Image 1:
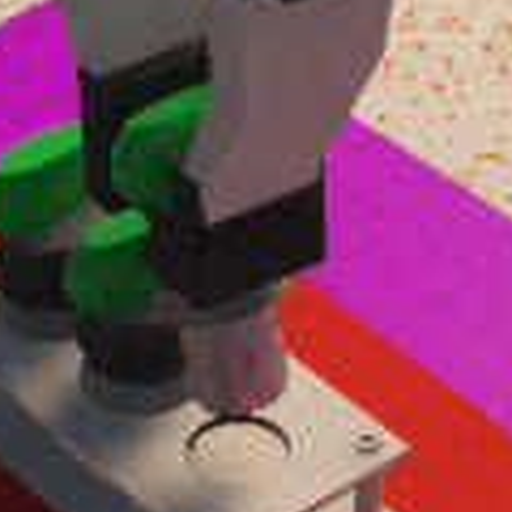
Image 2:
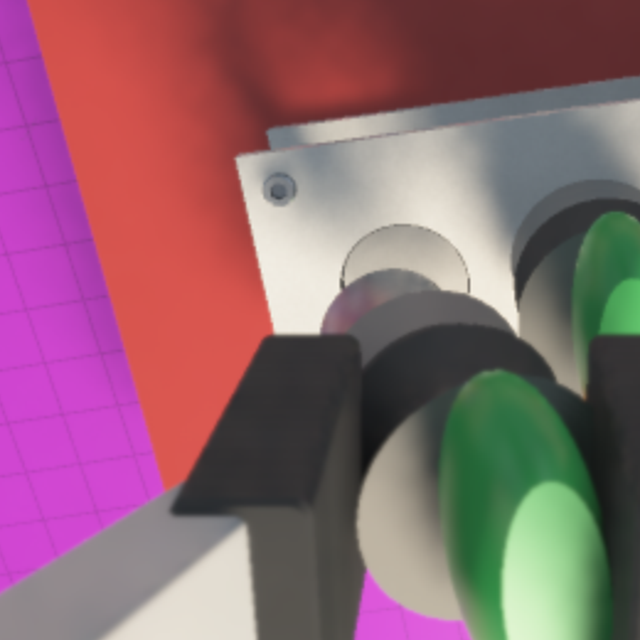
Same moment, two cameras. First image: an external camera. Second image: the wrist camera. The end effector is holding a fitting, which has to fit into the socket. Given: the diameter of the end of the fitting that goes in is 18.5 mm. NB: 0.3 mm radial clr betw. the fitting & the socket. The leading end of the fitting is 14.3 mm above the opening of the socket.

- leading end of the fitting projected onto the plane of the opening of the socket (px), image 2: (393, 289)

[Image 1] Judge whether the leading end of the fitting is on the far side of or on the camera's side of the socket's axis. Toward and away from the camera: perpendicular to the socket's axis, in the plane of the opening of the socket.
camera's side
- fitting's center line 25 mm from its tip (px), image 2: (437, 412)
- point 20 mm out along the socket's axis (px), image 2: (393, 341)
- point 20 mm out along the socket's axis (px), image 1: (234, 368)
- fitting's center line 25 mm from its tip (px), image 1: (215, 273)
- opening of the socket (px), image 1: (237, 448)
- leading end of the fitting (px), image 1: (243, 395)

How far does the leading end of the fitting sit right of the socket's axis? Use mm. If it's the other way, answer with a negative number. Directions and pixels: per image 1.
1.4

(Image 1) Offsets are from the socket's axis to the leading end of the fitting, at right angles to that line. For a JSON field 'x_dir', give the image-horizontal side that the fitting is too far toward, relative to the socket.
right
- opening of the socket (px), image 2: (405, 286)

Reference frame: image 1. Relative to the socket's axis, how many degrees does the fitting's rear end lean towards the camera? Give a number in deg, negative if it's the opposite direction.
-16

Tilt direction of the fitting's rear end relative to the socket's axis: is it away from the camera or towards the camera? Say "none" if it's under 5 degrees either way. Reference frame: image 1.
away
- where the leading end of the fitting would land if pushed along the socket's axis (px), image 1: (245, 452)
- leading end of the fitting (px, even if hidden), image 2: (384, 327)
